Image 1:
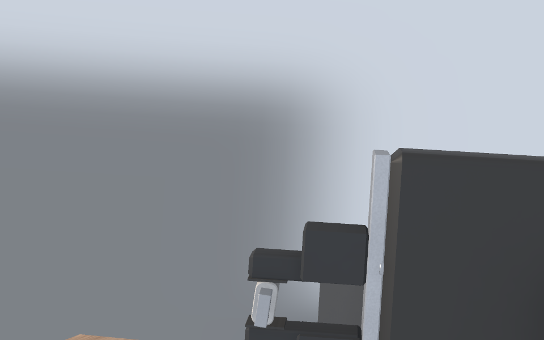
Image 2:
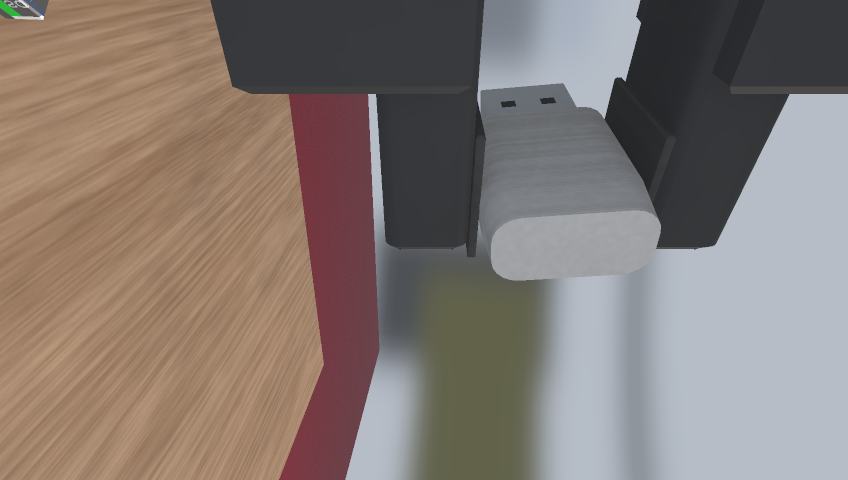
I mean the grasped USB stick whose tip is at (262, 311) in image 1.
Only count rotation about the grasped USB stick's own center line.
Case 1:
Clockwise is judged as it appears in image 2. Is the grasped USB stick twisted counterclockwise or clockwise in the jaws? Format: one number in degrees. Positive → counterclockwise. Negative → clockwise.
5
